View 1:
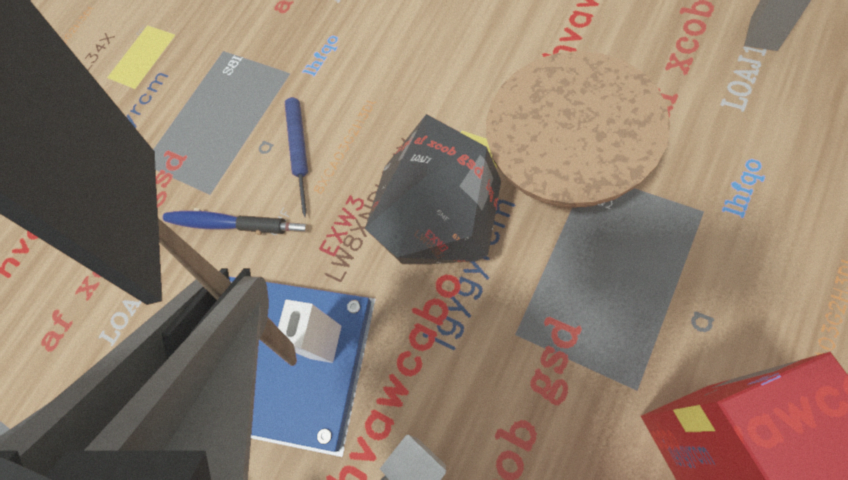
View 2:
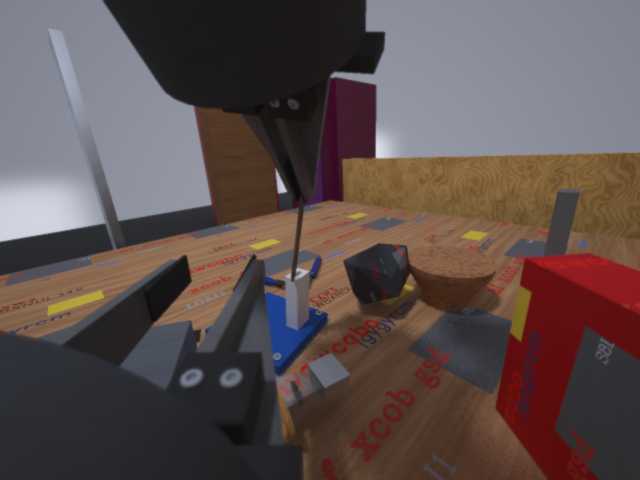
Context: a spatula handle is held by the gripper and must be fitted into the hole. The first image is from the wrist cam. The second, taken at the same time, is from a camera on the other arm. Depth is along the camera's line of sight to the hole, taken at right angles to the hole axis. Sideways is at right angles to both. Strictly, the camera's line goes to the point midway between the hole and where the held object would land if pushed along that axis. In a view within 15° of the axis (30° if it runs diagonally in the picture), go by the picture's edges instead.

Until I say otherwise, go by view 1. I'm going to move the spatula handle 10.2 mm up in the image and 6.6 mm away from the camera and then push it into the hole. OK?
Not yet. Tilt the spatula handle's back end 7 degrees down in the image and 3 degrees away from the camera, pivoting on its leading end. Twist it 25 degrees clockwise, as seen from its back end. Then make that move, and push it straight in.
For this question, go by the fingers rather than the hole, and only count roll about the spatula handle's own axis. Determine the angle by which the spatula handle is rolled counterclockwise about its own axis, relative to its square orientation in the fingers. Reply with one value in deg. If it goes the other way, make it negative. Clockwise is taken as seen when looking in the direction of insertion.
15
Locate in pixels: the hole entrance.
(293, 323)
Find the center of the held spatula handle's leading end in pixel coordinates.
(294, 356)
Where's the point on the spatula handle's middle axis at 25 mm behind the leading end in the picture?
(275, 339)
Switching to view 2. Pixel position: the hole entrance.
(297, 273)
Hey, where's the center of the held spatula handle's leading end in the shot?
(292, 280)
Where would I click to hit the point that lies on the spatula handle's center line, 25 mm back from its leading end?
(296, 247)
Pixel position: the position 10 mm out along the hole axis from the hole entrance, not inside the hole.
(297, 261)
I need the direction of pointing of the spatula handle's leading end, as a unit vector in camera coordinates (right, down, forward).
[-0.14, 0.94, 0.31]
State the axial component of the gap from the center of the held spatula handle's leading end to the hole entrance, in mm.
1.1
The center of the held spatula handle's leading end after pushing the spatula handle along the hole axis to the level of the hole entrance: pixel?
(292, 281)
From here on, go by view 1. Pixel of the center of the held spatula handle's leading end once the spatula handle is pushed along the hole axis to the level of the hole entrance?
(295, 356)
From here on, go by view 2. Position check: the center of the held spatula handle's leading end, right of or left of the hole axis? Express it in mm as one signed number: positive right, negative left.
-3.5
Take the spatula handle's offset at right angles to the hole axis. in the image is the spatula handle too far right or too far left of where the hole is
too far left
